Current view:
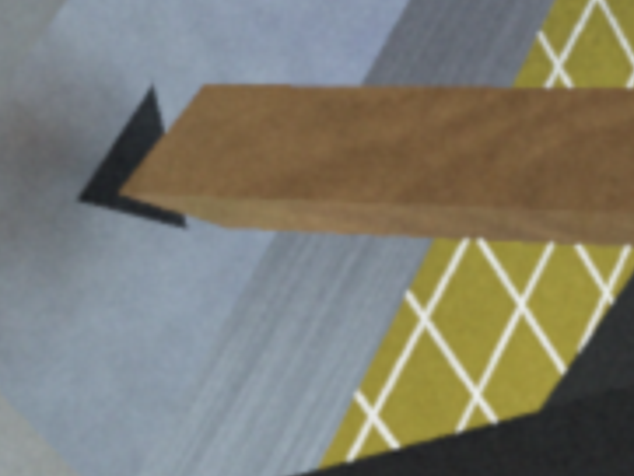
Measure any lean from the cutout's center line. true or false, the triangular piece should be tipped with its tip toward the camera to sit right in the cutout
true
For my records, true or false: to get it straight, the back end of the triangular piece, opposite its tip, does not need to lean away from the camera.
False
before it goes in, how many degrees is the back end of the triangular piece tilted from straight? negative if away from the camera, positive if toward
+3°
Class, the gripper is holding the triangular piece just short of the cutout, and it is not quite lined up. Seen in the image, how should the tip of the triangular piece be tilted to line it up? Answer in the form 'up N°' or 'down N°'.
down 3°
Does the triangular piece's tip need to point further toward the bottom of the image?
Yes
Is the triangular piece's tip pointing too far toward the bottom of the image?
No
